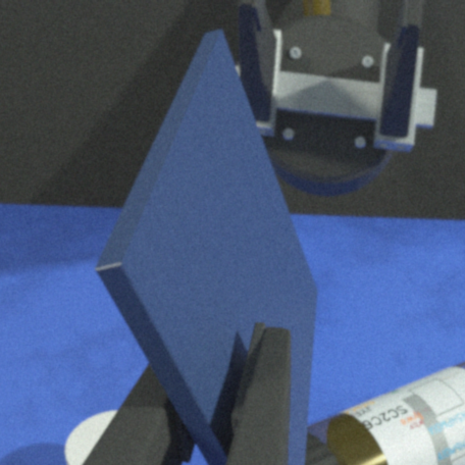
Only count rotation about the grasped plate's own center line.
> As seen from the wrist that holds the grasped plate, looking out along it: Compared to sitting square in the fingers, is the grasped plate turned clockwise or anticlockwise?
anticlockwise
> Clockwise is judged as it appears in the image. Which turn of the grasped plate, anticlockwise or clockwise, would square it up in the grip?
clockwise
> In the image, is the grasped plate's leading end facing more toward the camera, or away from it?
away
